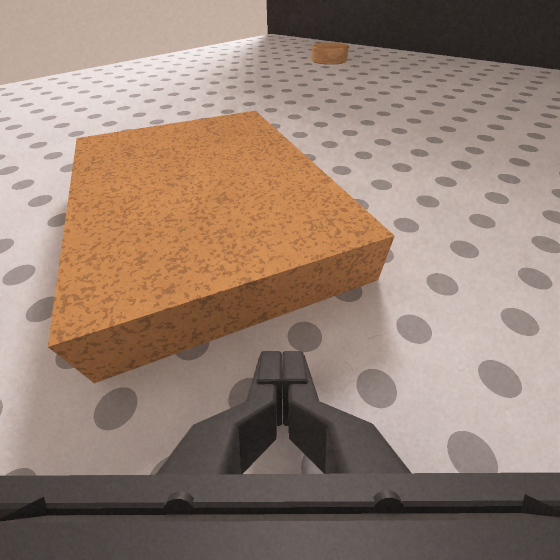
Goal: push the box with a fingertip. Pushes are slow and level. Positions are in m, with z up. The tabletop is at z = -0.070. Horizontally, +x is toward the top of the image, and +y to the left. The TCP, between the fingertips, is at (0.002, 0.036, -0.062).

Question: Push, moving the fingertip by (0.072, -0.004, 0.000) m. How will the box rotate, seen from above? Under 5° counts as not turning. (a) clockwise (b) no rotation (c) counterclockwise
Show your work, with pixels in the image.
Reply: The push goes from (282, 371) to (288, 244).
In the image, it goes mostly up.
The center of mass is at (203, 197). Projected to the push's height, it's at (206, 207).
The push's line passes right of the center of mass.
Pushing up, right of the center of mass, turns it counterclockwise.
Answer: c

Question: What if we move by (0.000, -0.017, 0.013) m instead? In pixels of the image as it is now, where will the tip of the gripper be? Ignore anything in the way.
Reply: (330, 354)
